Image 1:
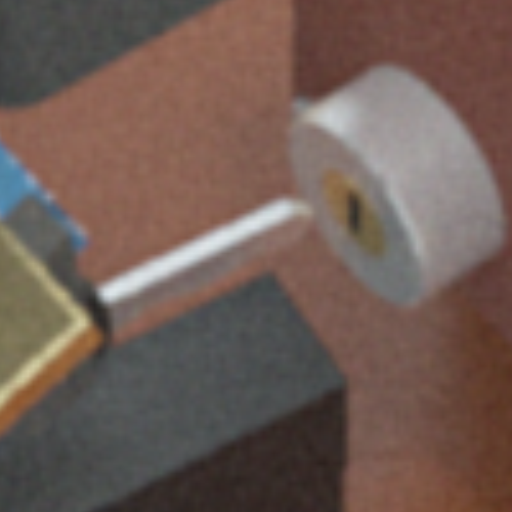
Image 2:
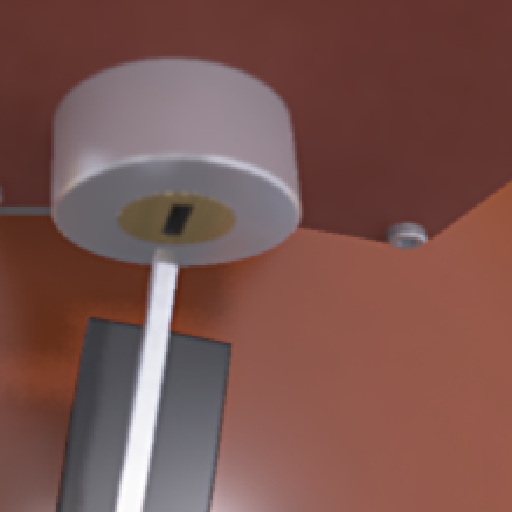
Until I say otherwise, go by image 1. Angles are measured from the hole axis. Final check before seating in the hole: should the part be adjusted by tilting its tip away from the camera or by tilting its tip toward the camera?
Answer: It should be adjusted by tilting its tip 5° away from the camera.
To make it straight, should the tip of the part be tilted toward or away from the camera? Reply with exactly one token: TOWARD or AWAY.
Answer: AWAY
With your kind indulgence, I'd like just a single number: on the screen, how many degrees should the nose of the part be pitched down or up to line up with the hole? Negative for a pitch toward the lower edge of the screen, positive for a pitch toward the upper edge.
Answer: +7°
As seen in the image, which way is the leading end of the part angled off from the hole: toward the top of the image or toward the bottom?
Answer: bottom
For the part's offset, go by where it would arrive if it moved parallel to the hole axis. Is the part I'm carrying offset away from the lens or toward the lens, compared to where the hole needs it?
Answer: It's offset toward the lens.
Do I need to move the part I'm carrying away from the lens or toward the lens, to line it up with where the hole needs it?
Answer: I need to move it away from the lens.
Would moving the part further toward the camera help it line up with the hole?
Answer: No
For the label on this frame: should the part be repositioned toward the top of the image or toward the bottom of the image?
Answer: Bottom
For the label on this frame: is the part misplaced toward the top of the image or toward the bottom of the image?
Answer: Top
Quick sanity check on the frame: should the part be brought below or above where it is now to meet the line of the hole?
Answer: Below
